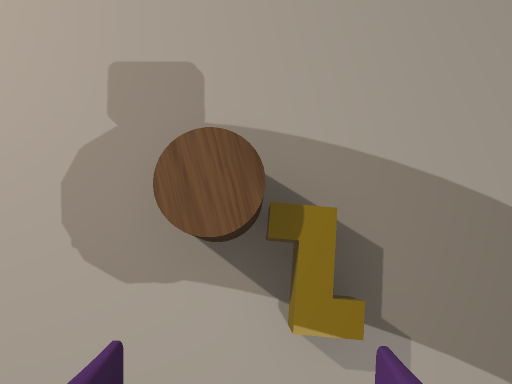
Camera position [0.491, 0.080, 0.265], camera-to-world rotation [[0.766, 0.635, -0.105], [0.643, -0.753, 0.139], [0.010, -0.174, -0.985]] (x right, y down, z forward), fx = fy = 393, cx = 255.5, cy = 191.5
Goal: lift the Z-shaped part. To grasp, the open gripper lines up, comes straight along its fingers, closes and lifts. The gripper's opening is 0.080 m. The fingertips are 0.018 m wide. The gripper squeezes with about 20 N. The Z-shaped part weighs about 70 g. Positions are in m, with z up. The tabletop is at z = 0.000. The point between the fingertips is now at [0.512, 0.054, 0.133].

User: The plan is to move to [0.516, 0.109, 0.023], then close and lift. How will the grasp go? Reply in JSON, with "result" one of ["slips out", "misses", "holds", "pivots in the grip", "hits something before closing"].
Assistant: {"result": "holds"}

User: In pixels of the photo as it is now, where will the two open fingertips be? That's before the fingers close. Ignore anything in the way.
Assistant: [248, 250] and [379, 253]

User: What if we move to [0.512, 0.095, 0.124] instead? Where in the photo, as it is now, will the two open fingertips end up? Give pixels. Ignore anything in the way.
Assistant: [210, 265] and [436, 270]

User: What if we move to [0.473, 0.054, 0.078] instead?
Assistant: [101, 278] and [273, 282]

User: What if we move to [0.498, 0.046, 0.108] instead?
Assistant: [101, 341] and [312, 346]
